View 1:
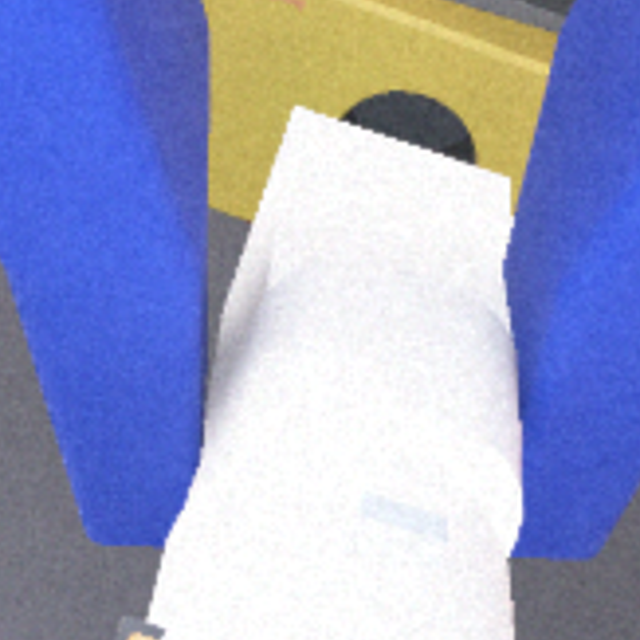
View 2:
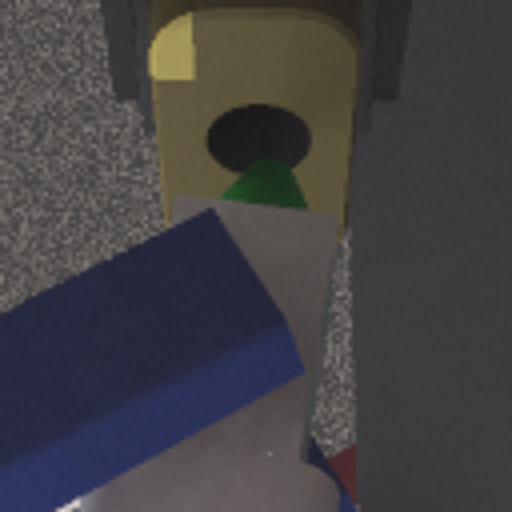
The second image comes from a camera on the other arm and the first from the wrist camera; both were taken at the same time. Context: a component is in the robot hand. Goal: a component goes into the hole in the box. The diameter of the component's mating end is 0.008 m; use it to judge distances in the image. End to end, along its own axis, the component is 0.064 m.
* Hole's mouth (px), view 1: [402, 158]
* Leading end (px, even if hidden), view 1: [368, 184]
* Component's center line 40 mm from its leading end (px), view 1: [336, 569]
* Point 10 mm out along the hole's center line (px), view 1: [380, 255]
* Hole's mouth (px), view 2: [258, 141]
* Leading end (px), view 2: [271, 175]
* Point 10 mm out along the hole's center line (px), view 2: [259, 248]
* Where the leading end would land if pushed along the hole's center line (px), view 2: [271, 153]
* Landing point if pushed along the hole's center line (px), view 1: [373, 164]
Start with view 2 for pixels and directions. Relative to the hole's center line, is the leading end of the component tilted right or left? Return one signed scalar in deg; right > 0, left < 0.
+8.6
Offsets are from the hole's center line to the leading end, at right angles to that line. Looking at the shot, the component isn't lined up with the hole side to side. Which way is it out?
Right
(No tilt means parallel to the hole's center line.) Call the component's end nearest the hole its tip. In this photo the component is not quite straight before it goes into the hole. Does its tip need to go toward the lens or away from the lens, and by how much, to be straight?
Toward the lens, 2.7°
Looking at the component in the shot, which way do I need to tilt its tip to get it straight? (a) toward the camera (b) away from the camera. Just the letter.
a
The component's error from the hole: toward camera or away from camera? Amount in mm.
Away from camera, 1.4 mm.
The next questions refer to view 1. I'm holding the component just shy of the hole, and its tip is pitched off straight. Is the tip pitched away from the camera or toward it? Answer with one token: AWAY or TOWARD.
AWAY
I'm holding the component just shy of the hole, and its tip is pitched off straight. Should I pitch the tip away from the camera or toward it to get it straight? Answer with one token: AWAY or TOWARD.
TOWARD
